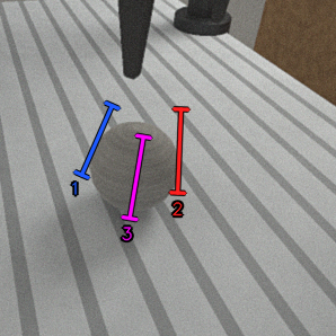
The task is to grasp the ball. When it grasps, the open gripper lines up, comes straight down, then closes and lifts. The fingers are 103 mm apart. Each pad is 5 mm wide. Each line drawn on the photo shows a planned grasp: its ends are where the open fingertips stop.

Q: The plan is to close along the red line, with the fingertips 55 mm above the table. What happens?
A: The fingers miss it, and close on air.
